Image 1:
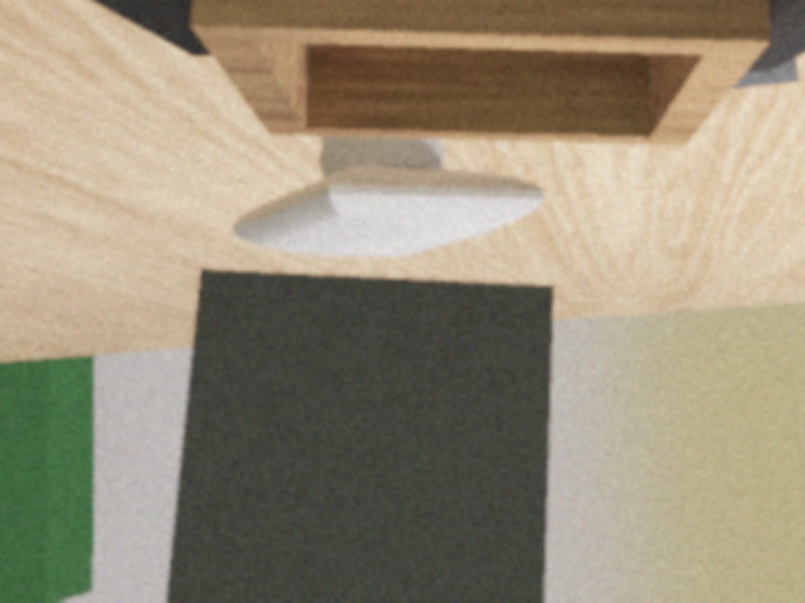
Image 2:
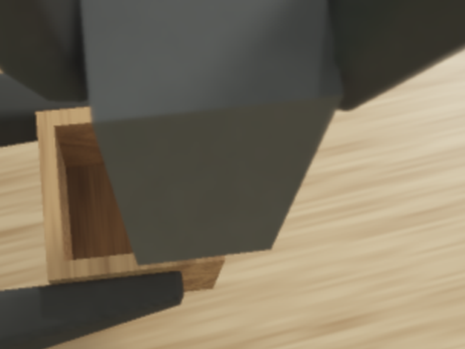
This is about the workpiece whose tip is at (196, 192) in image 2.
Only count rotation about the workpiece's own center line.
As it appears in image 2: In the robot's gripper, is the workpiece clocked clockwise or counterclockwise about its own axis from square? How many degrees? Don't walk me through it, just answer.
counterclockwise, 9°
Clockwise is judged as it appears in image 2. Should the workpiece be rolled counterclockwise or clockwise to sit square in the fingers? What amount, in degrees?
clockwise, 9°
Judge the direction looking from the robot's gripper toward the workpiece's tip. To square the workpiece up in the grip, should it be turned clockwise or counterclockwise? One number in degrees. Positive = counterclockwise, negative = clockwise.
-9
